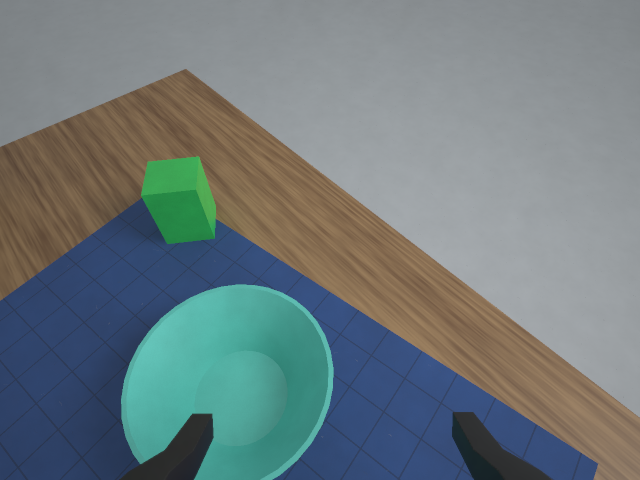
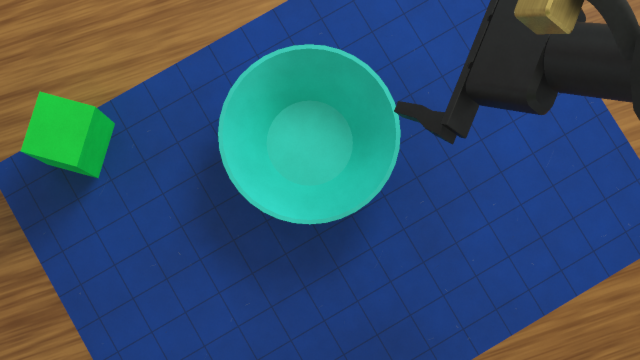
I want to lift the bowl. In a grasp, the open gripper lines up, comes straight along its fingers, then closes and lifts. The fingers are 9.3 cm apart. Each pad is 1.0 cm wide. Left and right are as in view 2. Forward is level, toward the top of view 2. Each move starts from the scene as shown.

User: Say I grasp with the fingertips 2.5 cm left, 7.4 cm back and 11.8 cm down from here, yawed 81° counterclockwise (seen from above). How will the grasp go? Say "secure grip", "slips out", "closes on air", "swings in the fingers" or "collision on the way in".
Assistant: swings in the fingers

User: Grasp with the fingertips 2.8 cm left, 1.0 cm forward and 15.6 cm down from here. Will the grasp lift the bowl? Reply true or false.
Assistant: false

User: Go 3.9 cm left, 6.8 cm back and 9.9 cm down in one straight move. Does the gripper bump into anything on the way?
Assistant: No
